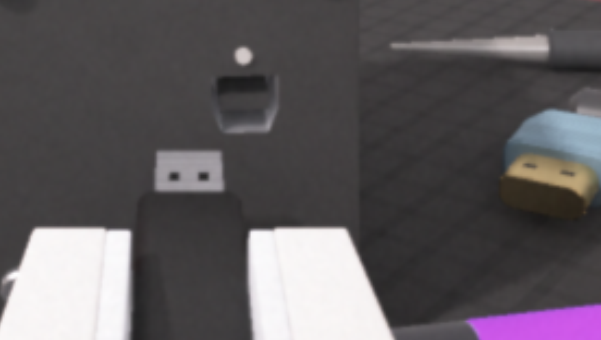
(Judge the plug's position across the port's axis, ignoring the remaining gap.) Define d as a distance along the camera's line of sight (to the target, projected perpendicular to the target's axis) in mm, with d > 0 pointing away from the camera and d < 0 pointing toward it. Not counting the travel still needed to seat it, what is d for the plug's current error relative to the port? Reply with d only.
6.5

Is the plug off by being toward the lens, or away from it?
Away from the lens, 6.5 mm.

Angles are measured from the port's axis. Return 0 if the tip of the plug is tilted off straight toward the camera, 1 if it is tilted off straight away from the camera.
0

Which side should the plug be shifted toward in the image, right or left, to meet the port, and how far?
Right, 8.0 mm

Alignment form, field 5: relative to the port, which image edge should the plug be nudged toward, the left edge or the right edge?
Right edge
